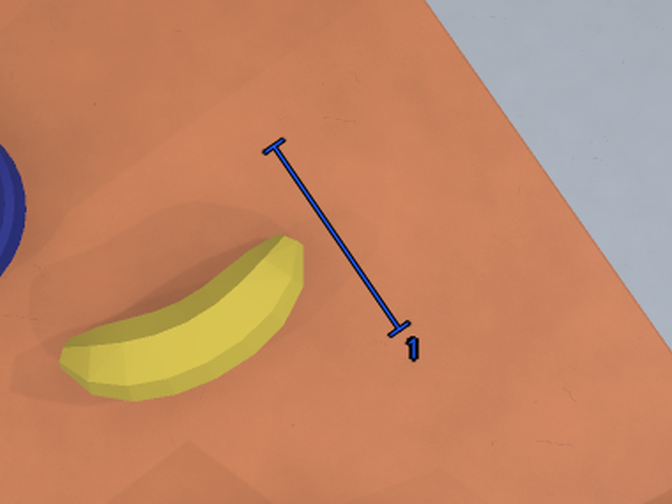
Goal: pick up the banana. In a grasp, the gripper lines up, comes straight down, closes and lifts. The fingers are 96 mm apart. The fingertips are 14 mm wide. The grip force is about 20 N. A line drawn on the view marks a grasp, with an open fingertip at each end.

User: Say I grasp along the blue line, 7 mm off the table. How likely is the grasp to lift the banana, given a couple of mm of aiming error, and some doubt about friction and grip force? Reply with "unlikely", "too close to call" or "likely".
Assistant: unlikely
